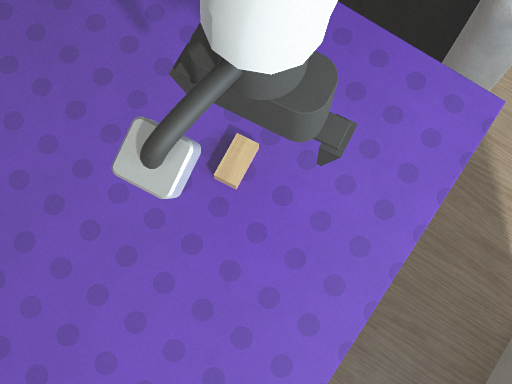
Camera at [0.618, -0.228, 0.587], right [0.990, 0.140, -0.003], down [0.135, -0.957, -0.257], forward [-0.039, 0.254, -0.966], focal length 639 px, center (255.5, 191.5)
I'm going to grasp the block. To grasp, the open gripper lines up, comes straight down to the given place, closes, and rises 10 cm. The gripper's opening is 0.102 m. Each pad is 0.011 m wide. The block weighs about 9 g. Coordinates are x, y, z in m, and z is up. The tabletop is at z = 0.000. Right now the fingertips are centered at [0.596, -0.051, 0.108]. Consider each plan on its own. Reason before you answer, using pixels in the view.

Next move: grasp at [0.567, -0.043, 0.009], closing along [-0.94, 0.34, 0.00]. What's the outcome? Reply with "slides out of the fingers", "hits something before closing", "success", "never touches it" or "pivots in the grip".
Open fingertips: [185, 131] and [279, 178]
Their height above the table: 0.009 m
Way in: clear.
The fingers overlap it by 0.005 m from their tips.
Width at the pads: 0.023 m
Once gripped, the pads press on it head-on.
Weight: about 9 g
Center of mass: [236, 161], 0.003 m horizontally from the middle of where it's gripped
The pads can hold that.
Answer: success

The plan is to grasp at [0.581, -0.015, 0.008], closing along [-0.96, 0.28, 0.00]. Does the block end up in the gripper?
Open fingertips: [203, 109] and [299, 149]
Their height above the table: 0.008 m
Way in: clear.
Between the pads: nothing. They close 0.005 m to the side of it.
Answer: No.

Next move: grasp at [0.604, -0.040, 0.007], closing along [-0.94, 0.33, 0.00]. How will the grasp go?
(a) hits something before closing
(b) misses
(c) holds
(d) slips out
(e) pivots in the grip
Open fingertips: [224, 134] and [319, 181]
Their height above the table: 0.007 m
Way in: clear.
The fingers overlap it by 0.007 m from their tips.
They meet a corner or a slope.
That's too steep for friction to hold.
Answer: d
